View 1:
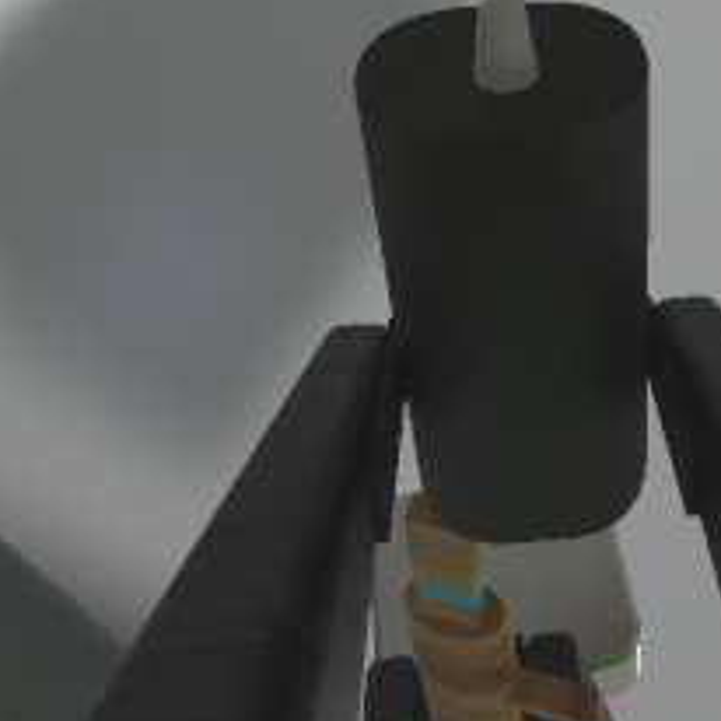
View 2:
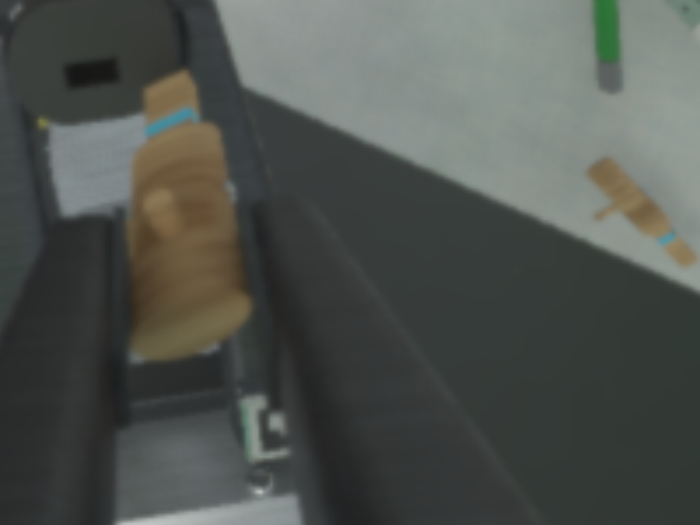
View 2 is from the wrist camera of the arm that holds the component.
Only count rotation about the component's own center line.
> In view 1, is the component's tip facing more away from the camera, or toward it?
Toward

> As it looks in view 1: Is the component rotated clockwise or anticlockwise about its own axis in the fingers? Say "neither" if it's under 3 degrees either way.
Clockwise

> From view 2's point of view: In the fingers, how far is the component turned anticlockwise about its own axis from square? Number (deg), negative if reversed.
21
